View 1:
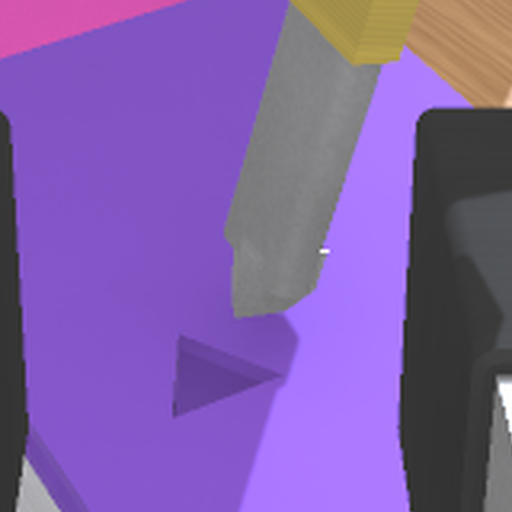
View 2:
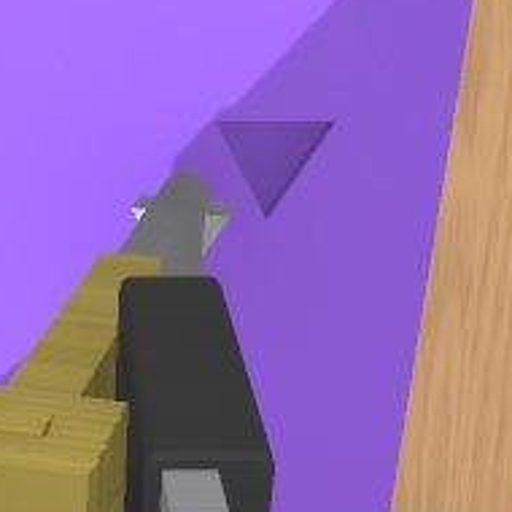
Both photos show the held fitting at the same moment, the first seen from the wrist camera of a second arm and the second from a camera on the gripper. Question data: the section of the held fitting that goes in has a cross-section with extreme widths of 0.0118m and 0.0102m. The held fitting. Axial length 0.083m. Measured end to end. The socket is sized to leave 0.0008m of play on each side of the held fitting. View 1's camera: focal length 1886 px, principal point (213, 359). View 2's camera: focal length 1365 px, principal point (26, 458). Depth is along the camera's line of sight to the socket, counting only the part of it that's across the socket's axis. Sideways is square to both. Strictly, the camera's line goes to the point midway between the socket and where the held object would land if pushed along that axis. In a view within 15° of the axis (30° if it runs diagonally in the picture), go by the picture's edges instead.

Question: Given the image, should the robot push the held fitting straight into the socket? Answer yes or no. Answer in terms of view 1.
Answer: No. Tilt the held fitting's rear end 15 degrees left and 5 degrees closer to the camera, pivoting on its tip. Shift the held fitting 5.2 mm left and 10.9 mm closer to the camera. Then slide it straight in.
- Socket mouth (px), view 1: (211, 375)
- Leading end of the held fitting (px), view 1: (252, 304)
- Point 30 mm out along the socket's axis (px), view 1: (201, 168)
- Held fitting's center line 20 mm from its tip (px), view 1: (294, 166)
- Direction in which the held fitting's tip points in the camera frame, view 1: [-0.23, 0.77, 0.59]
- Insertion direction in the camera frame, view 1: [0.04, 0.74, 0.67]
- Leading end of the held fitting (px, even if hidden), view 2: (192, 215)
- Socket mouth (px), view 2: (272, 155)
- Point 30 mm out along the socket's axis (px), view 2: (317, 247)
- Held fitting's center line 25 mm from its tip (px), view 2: (153, 284)
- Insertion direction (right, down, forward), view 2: [0.00, -0.51, 0.86]
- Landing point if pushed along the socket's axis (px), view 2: (191, 212)
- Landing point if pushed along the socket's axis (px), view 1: (252, 312)
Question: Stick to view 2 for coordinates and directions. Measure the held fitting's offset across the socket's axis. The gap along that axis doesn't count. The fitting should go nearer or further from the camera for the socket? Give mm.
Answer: Nearer, 2.9 mm.
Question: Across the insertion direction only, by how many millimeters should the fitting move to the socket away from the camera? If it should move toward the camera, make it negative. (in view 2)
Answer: -2.9 mm
